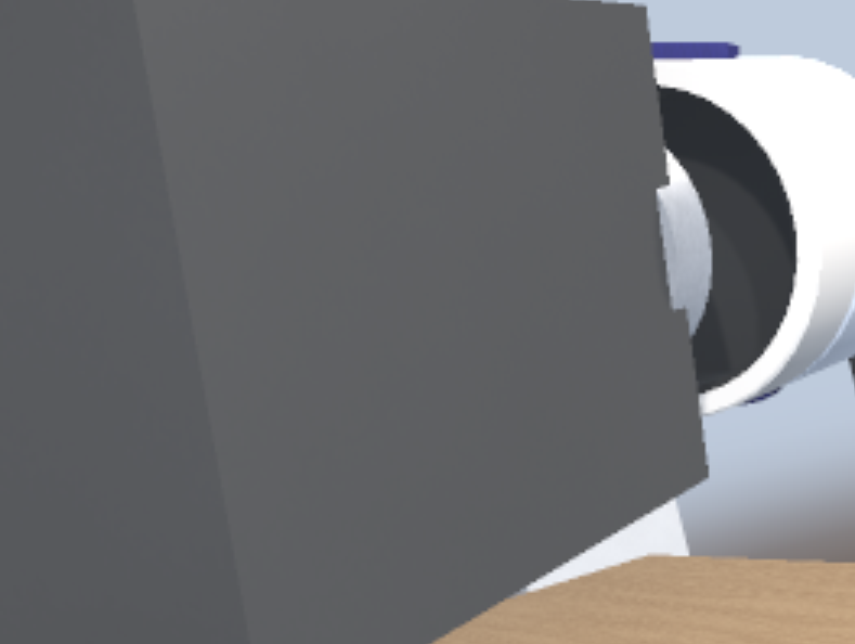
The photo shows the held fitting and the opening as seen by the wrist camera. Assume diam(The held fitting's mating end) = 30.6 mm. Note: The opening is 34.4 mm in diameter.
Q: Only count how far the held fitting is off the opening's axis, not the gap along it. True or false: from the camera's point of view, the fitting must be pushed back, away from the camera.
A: False
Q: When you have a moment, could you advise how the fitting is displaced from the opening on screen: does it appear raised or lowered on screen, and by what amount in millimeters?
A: Raised, 0.8 mm
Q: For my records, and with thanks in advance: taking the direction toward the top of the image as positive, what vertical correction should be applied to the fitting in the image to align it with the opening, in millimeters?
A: -0.8 mm
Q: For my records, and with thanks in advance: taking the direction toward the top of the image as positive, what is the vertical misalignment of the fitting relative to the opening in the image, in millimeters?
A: +0.8 mm
